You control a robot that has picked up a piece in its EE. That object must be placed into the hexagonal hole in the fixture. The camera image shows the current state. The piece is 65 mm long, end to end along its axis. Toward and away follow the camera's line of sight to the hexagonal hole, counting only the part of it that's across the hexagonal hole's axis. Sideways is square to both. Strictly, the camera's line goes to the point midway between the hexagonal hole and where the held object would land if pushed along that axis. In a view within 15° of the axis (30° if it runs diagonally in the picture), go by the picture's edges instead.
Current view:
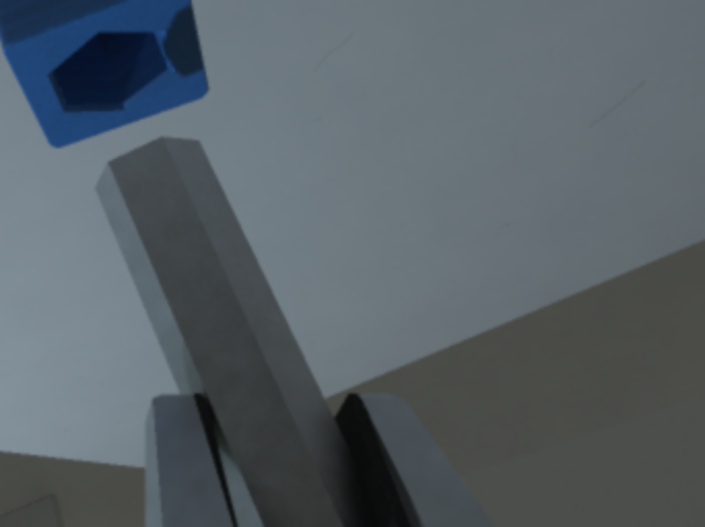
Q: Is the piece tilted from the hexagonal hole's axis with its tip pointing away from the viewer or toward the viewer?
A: Toward
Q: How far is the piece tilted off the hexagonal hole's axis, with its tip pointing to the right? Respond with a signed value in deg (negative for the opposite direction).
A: -4
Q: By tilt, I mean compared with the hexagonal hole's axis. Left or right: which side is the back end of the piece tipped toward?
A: Right
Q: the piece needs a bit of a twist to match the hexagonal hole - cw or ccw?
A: ccw
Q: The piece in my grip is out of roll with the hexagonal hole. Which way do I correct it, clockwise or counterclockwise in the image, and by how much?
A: Counterclockwise, by 23°.
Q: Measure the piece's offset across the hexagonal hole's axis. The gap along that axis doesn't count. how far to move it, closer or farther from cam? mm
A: closer, 6 mm
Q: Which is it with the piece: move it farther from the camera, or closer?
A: Move it closer to the camera, 6 mm.
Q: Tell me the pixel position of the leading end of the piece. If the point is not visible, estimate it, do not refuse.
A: (146, 164)
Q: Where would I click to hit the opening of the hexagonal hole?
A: (112, 73)
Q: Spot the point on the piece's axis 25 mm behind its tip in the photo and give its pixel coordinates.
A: (205, 297)
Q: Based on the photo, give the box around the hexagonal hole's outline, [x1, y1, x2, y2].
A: [55, 35, 169, 108]
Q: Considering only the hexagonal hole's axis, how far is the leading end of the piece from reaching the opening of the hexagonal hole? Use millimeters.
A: 16 mm
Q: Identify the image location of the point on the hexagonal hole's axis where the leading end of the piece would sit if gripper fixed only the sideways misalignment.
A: (138, 146)
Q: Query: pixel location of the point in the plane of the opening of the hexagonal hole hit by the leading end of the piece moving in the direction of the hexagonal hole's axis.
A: (120, 92)
